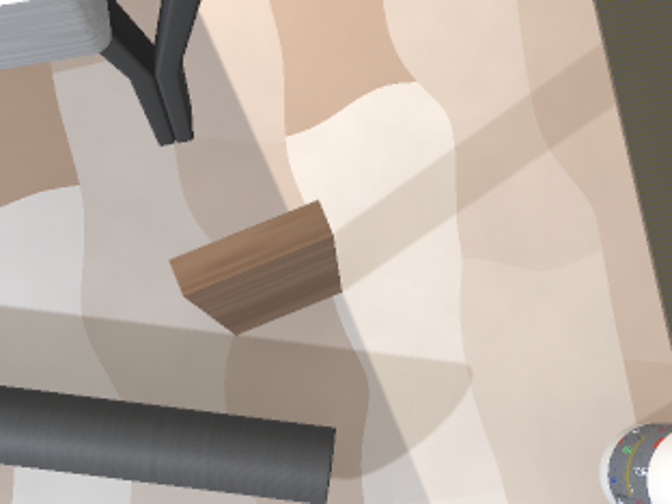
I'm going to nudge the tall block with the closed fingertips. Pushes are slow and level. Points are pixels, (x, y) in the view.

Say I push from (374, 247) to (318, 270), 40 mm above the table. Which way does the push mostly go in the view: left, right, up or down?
left

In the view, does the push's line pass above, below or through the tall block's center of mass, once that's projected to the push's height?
Through it

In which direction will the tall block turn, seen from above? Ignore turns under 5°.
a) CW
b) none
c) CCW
b
